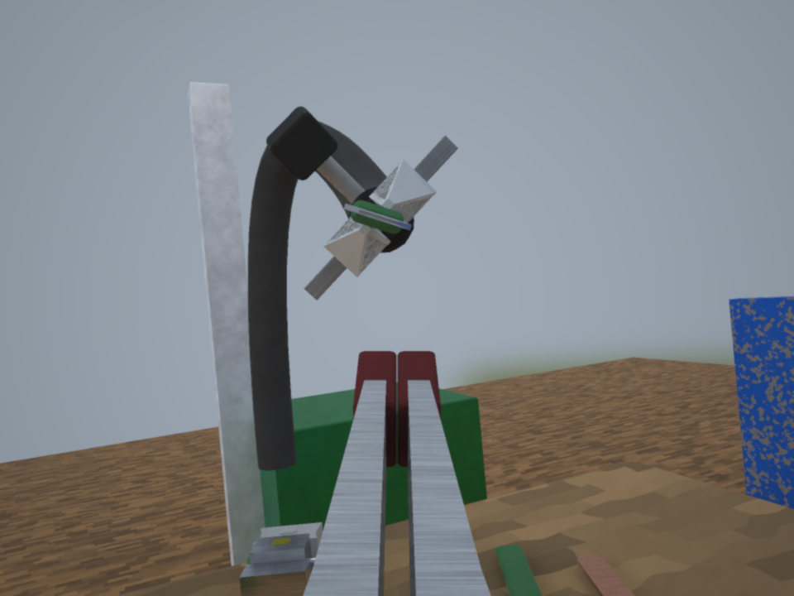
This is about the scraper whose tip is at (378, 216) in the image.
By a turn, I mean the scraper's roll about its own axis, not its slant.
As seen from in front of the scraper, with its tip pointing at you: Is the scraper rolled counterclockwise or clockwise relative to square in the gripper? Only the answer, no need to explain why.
Counterclockwise
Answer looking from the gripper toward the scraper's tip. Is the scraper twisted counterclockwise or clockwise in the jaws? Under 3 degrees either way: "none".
Clockwise
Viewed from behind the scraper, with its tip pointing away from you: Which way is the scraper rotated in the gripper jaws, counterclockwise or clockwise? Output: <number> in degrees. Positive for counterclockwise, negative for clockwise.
-26
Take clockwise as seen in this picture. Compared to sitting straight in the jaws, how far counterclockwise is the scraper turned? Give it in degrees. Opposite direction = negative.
26
